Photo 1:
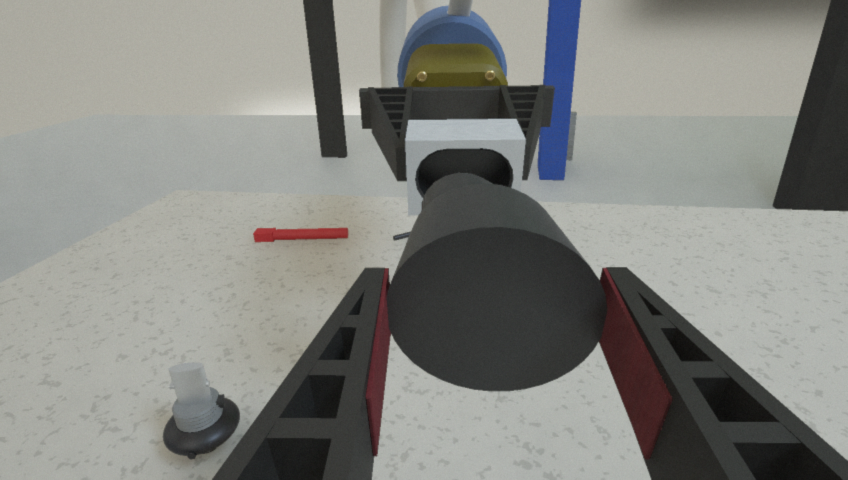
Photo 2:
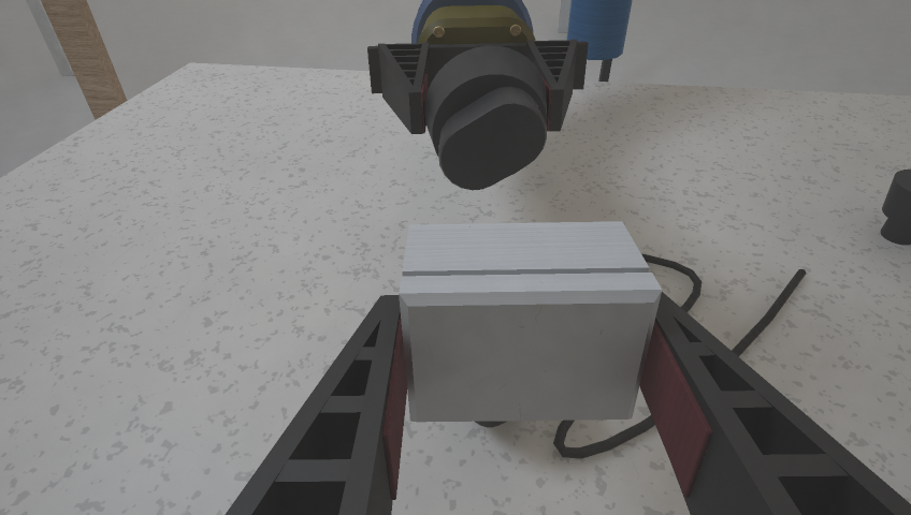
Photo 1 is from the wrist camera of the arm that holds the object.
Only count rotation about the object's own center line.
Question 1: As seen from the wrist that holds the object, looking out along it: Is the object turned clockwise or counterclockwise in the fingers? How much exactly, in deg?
Clockwise, 31°
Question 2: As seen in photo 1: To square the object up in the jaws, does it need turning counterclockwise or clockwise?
Counterclockwise
